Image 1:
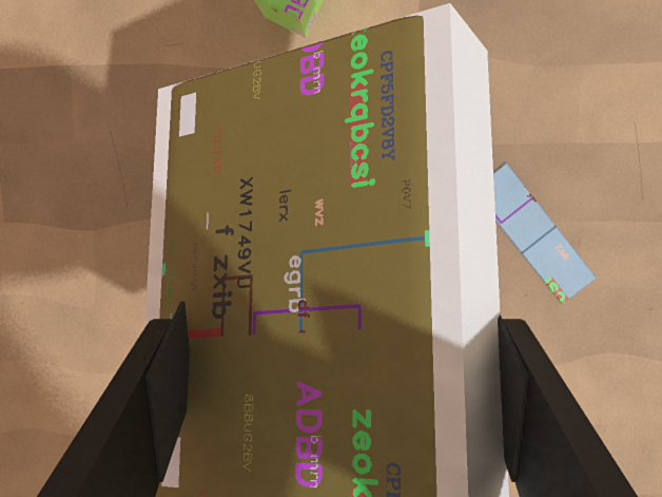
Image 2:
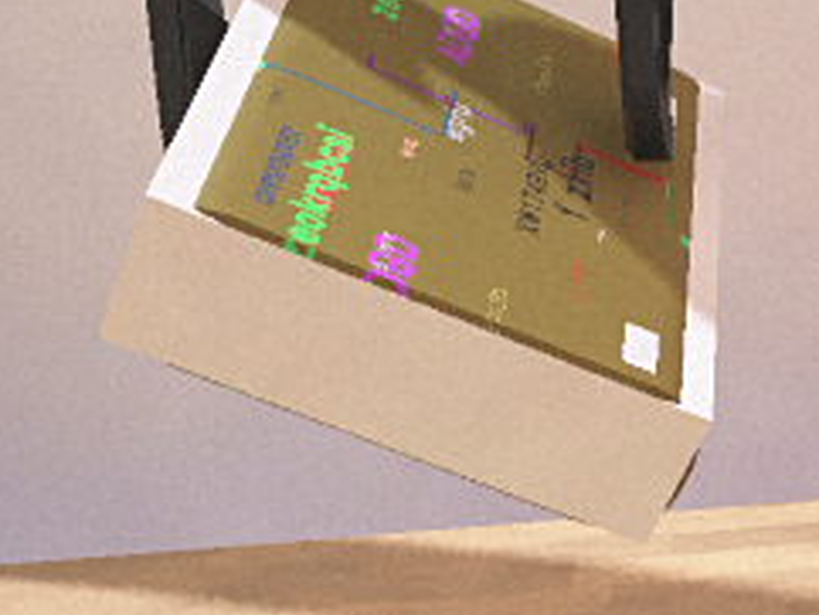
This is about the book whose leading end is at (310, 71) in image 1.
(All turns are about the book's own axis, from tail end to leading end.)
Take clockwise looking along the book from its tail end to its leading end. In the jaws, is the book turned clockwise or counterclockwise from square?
counterclockwise
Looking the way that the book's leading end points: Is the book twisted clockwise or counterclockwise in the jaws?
counterclockwise
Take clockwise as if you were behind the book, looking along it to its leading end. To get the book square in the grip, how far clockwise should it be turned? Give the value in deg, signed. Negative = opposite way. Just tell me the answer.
30
